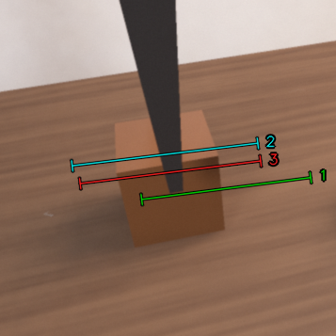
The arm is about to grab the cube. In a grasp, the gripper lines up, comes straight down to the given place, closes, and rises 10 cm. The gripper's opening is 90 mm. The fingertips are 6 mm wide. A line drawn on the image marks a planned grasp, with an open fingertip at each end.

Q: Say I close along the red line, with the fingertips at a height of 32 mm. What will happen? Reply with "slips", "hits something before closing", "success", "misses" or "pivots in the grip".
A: success
